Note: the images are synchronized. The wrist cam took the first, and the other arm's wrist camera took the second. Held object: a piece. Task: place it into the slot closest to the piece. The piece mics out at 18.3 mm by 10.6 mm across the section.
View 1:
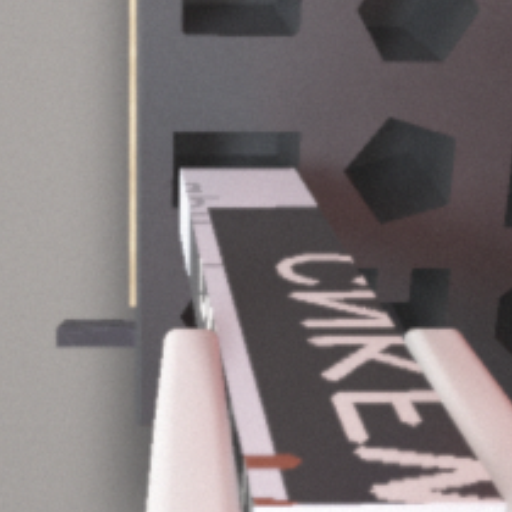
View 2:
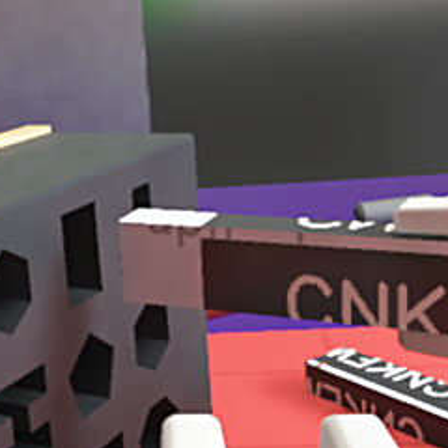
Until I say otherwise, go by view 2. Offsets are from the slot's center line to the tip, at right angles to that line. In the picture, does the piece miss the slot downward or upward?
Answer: It misses upward in the picture.
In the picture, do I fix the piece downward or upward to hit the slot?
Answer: Fix it downward in the picture.
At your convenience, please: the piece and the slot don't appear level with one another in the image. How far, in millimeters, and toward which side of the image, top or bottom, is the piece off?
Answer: Toward the top, 0.9 mm
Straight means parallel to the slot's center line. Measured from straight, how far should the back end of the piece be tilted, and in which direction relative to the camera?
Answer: 5°, toward the camera
